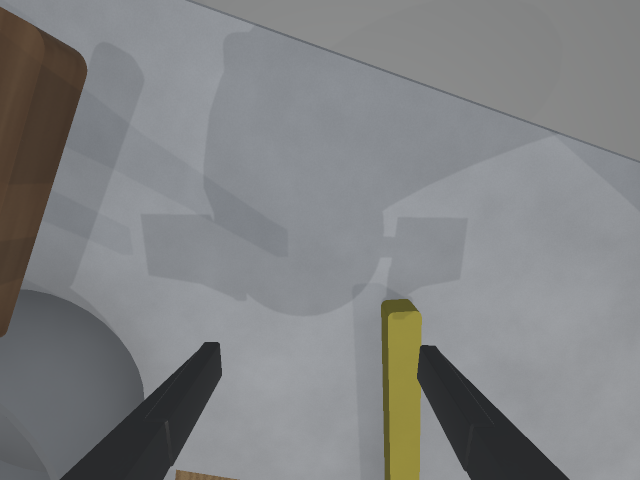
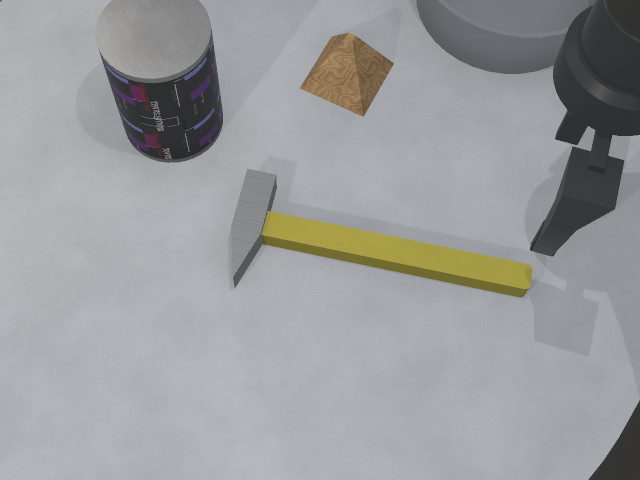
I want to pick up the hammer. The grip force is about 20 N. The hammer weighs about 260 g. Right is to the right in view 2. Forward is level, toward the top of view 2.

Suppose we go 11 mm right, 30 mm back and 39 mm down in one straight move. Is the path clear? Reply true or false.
true
